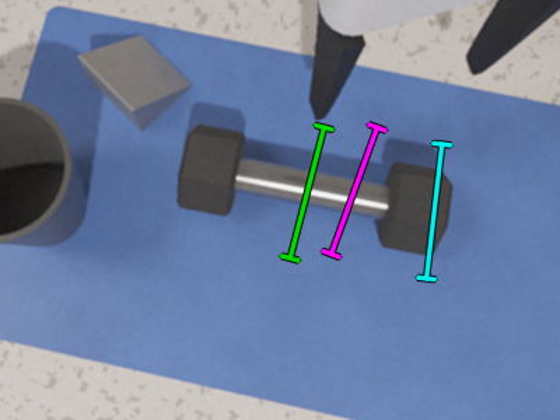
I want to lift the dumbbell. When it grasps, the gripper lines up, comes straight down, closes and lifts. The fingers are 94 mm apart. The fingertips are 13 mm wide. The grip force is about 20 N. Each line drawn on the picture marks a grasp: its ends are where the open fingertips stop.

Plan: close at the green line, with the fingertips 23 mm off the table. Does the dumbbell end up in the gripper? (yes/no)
yes
